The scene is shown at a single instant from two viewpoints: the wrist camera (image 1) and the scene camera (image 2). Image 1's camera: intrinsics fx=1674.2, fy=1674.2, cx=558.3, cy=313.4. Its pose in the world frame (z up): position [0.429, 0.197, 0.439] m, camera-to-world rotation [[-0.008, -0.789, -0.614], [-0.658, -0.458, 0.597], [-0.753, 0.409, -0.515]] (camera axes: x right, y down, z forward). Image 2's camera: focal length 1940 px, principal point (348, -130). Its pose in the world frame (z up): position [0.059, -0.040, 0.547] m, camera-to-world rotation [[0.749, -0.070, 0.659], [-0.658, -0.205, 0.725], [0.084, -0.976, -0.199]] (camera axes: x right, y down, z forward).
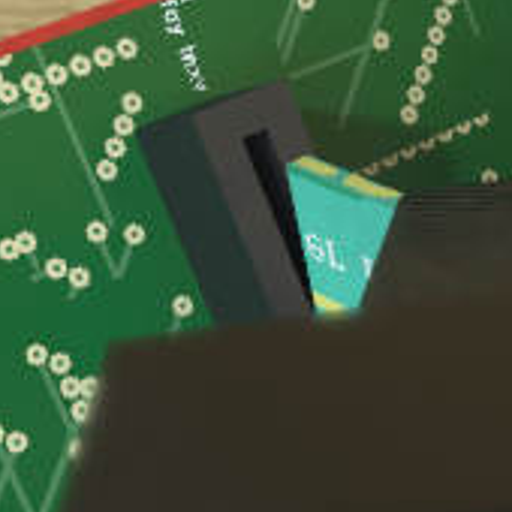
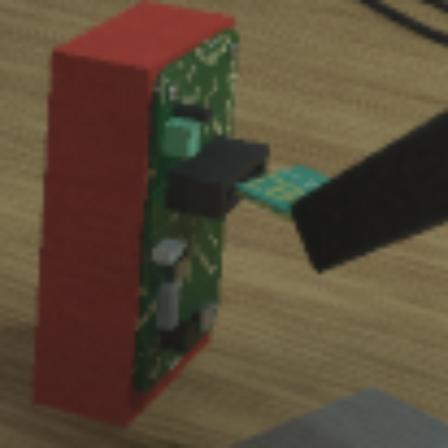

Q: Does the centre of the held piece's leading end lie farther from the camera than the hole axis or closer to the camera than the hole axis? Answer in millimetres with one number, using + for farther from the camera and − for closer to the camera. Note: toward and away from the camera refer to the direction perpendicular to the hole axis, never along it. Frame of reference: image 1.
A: -1.7
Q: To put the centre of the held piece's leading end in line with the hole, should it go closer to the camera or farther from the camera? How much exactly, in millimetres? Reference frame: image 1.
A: 1.7 mm farther
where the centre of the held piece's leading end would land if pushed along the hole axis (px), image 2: (243, 173)
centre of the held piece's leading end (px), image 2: (267, 178)
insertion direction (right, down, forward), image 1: [-0.56, 0.00, 0.83]
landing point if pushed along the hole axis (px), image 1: (290, 290)
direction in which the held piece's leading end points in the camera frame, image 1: [-0.69, -0.30, 0.66]
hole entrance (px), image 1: (307, 265)
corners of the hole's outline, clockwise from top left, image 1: (241, 138), (266, 128), (370, 385), (347, 397)
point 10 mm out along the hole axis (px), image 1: (361, 262)
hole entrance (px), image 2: (245, 181)
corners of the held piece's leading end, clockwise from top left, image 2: (233, 185), (300, 164), (299, 172), (232, 193)
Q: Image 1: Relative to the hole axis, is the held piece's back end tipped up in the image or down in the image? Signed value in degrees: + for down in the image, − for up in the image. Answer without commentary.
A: +18.1
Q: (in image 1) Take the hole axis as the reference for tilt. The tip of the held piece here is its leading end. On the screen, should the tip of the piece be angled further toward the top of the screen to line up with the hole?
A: No
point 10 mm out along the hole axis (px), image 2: (283, 189)
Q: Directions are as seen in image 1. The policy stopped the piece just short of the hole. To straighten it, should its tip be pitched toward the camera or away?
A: Its tip should be pitched away from the camera.
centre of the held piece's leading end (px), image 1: (321, 289)
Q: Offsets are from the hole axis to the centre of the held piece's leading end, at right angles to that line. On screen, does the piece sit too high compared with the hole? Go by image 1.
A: No
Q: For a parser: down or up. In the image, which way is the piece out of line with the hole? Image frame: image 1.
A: down
